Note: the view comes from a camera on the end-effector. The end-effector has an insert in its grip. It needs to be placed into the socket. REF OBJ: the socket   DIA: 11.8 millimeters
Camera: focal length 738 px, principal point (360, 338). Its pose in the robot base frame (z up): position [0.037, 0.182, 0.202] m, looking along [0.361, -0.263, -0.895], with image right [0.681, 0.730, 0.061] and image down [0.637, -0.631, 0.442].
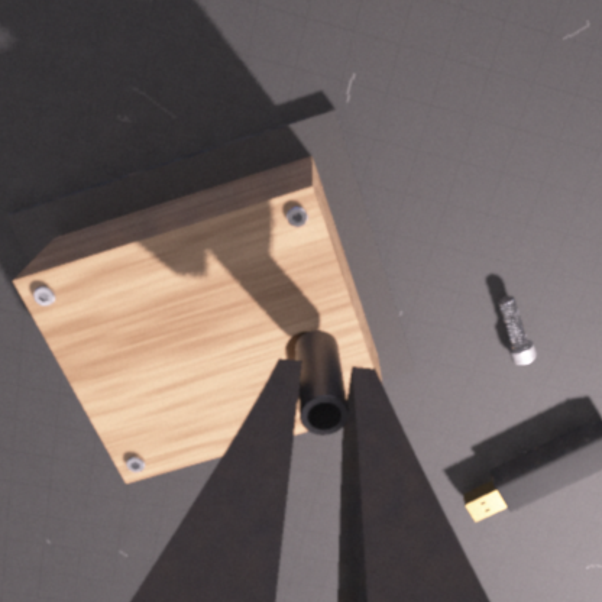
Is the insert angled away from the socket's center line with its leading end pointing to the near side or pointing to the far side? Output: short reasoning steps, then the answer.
Leading end at (317, 348)
20 mm back along its center line: (322, 395)
If it were straight, that would be at (317, 390)
The difference has a component of 5.1 px to the far side
At about 3.91 px/mm, that's 5.1 / 3.91 = 1.3 mm
Its tail end leans asin(1.3 / 20) = 4° that way, so its leading end points to the near side
Answer: near side
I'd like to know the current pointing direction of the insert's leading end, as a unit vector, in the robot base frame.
[-0.08, 0.01, -1.00]
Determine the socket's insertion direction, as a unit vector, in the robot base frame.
[0.00, 0.00, -1.00]
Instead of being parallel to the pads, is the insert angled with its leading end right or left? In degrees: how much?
5° left
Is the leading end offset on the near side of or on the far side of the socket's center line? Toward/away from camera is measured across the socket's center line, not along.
near side
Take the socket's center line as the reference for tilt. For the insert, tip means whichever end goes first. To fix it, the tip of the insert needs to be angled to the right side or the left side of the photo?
It needs to be angled to the right side.
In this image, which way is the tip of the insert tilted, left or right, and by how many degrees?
Left, 3 degrees
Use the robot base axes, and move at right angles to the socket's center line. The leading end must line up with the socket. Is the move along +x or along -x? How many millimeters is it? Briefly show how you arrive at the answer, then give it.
Move right ≈ -2.3 mm, along [0.70, 0.72, 0.00]
Move to the far side ≈ 3.6 mm, along [0.72, -0.70, 0.00]
x: -2.3 × 0.7 + 3.6 × 0.72 = 1.0 mm
Answer: 1.0 mm +x
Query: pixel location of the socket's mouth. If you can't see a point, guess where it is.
(307, 352)
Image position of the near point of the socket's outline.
(307, 331)
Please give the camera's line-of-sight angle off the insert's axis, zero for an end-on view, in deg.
31
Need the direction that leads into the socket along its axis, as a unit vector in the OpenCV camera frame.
[-0.06, -0.44, 0.89]
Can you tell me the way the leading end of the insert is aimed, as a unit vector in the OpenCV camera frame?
[-0.11, -0.50, 0.86]
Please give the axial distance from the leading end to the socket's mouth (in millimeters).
5.2
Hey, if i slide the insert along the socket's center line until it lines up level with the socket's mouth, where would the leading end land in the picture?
(316, 339)
